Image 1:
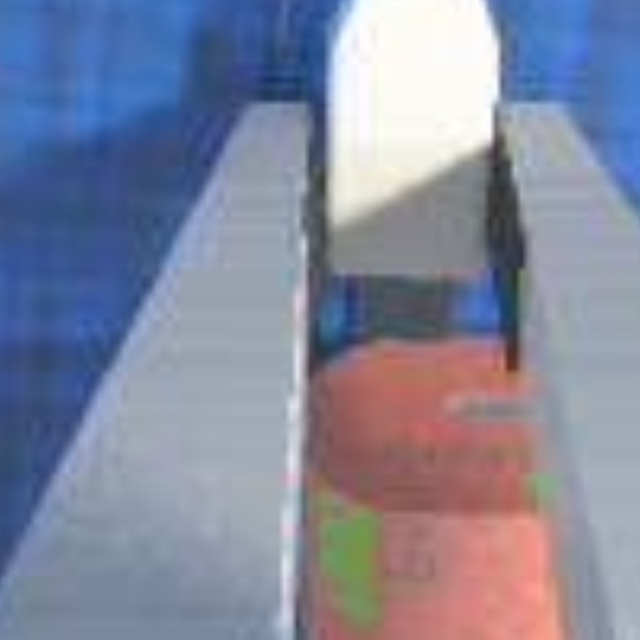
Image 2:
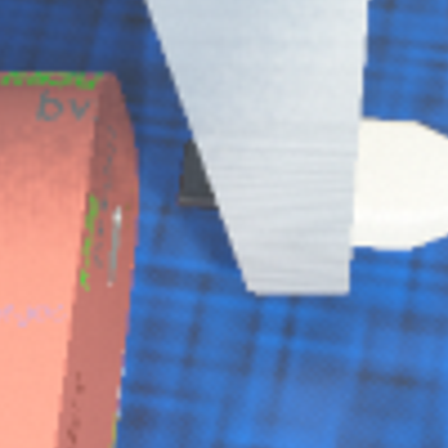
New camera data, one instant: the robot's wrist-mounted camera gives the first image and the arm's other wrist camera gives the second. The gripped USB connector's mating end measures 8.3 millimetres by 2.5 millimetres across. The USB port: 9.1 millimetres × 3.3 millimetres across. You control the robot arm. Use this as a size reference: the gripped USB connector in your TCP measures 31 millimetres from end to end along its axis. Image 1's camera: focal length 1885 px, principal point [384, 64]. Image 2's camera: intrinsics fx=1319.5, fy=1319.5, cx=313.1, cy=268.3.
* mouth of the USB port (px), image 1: [502, 404]
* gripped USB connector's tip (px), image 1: [397, 334]
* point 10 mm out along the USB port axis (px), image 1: [506, 294]
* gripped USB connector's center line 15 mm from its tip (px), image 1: [406, 161]
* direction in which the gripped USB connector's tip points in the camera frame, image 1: [-0.04, 0.94, 0.34]
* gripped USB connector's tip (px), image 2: [182, 173]
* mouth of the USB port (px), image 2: [114, 244]
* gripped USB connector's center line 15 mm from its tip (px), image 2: [318, 180]
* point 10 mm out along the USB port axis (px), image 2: [207, 246]
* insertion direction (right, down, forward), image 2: [-1.00, -0.02, 0.04]
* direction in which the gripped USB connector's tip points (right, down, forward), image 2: [-1.00, -0.06, 0.05]
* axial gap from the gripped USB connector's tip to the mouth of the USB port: 7 mm
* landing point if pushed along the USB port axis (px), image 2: [121, 172]
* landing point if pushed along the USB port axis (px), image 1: [397, 407]

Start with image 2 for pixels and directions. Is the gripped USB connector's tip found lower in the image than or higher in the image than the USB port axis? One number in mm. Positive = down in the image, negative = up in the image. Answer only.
-8

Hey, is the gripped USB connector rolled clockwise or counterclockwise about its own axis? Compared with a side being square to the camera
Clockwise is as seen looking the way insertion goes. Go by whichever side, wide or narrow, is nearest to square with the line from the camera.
clockwise

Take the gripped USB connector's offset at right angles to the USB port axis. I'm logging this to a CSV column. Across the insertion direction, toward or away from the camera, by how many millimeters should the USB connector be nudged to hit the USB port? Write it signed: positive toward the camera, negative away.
4

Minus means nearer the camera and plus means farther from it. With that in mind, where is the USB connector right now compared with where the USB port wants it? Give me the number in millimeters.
+4 mm

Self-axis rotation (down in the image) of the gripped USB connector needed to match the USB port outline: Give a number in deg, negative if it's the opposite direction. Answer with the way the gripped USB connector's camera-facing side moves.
0.0

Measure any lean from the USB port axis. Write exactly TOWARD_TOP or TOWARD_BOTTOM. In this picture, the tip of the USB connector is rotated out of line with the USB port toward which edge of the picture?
TOWARD_TOP

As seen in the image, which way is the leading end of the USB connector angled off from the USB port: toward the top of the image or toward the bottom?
top
